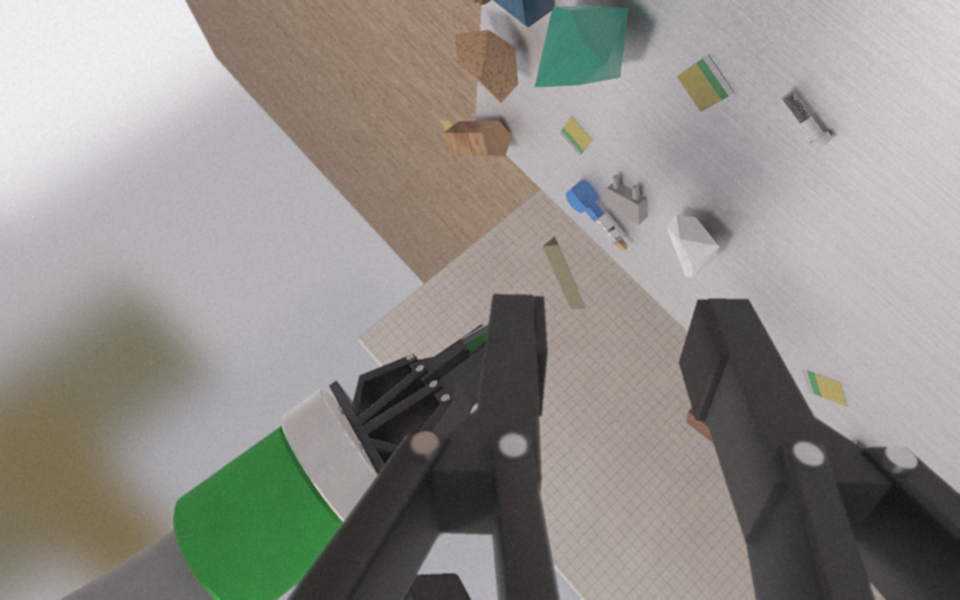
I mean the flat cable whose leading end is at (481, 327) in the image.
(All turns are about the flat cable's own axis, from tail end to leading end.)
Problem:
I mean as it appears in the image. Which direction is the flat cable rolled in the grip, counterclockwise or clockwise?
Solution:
Clockwise

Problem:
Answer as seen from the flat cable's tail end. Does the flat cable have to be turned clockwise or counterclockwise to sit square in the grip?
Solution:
Clockwise

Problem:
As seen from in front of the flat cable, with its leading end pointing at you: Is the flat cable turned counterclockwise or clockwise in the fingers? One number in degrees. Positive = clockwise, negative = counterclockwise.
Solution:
15

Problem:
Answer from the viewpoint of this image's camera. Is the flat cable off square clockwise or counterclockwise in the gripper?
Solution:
Clockwise
